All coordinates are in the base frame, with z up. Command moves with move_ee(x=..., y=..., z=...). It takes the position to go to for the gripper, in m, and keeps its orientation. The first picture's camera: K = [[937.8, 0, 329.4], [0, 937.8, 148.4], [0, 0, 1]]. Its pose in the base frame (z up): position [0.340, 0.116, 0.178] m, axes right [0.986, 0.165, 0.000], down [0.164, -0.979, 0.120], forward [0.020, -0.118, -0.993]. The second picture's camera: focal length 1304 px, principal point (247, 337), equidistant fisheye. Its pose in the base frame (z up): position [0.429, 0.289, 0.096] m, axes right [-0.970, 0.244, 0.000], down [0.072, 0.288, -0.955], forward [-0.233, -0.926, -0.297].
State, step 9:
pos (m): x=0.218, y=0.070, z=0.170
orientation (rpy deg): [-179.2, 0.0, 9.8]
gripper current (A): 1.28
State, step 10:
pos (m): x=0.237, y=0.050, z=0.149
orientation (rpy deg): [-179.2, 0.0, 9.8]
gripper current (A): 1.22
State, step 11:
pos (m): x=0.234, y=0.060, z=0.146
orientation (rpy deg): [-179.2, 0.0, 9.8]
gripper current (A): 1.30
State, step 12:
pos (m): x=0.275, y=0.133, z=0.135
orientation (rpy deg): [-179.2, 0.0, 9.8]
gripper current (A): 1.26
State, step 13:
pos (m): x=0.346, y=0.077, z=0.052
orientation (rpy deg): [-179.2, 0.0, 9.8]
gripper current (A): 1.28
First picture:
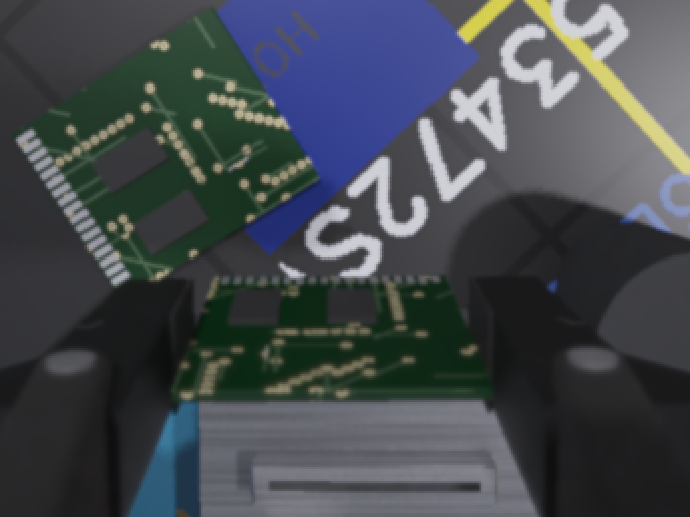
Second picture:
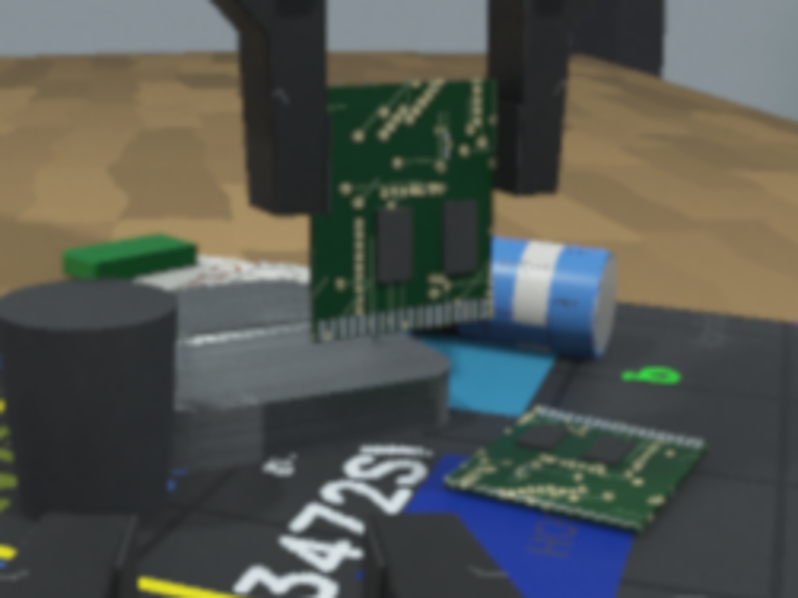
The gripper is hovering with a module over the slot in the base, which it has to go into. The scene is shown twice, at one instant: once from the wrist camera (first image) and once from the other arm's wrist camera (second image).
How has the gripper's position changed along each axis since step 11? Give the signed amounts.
x=0.112, y=0.017, z=-0.094

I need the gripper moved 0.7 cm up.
move_ee(x=0.346, y=0.077, z=0.059)
